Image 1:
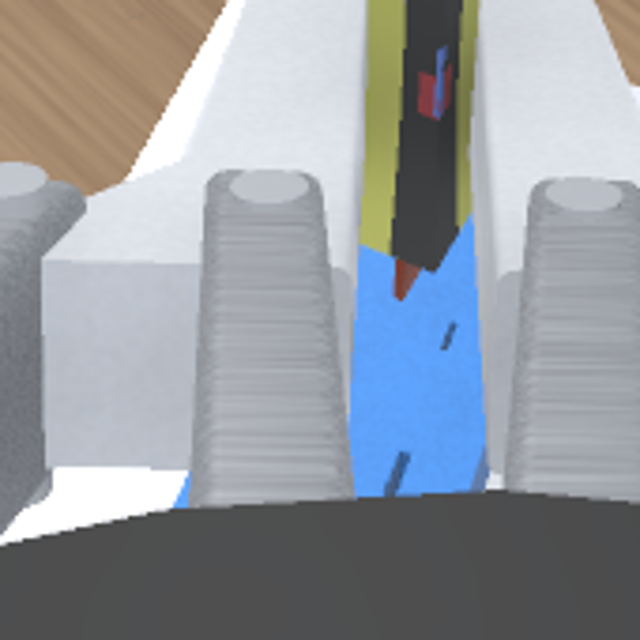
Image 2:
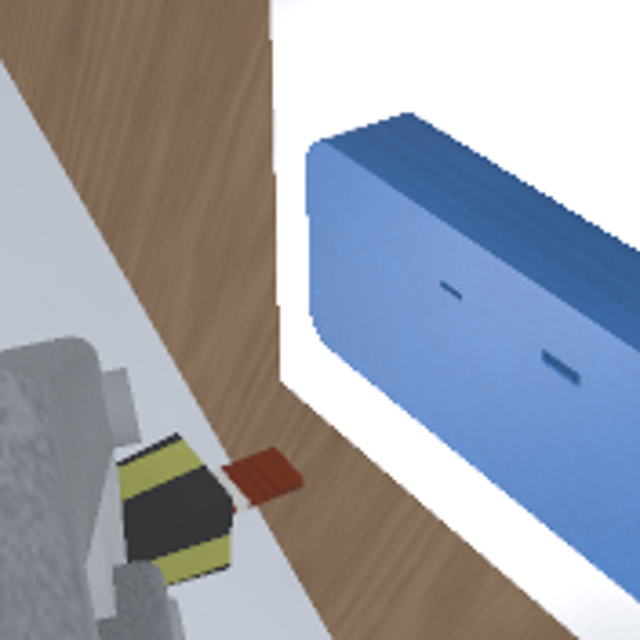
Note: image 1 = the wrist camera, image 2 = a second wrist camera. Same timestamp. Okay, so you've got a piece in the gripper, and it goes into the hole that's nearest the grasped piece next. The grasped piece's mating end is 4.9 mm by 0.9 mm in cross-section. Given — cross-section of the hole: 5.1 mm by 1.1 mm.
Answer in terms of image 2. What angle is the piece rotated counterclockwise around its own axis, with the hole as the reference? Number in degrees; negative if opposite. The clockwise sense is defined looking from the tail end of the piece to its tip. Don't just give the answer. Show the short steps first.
Across its tip, its midline runs from (274, 449) to (304, 483)
Matched to the hole, that would run from (274, 452) to (305, 480)
So it's rolled about 8° clockwise
So: -8

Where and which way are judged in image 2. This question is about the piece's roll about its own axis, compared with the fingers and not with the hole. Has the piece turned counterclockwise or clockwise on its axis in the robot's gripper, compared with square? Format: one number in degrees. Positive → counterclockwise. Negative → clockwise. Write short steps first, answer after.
Across its tip, its midline runs from (274, 449) to (304, 483)
Square in the fingers, that would run from (274, 459) to (304, 473)
So it's rolled about 25° clockwise
So: -25

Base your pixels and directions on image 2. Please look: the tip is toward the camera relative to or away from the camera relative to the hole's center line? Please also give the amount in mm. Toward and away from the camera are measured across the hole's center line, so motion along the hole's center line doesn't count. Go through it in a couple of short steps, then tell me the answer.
Image 2: tip at (289, 466), hole at (560, 368)
Image 1: tip at (410, 279), hole at (397, 474)
Let g be the gap along the axis, d the offset away from image 2's camera, and s the offset downward in image 2
s ≈ -0.8 mm
In image 2 it looks 24.0 mm out along the axis: 0.83 g + 0.55 d = 24.0
In image 1 it looks 0.3 mm across the axis (right is positive): -0.43 d - 0.9 s = 0.3
Solving: g = 28.3 mm, d = 1.0 mm
So: away, 1.0 mm
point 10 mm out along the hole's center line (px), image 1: (400, 413)
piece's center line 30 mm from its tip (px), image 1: (422, 33)
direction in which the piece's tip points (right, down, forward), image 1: [-0.07, 0.75, 0.65]
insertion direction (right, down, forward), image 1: [-0.07, 0.75, 0.65]
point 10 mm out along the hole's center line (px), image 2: (470, 403)
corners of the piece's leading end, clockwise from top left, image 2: (274, 445), (305, 479), (304, 487), (273, 453)
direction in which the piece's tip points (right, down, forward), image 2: [0.87, -0.31, 0.38]
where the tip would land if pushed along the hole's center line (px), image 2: (552, 362)
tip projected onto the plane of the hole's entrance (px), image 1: (400, 464)

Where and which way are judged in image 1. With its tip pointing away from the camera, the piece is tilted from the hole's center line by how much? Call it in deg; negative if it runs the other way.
0
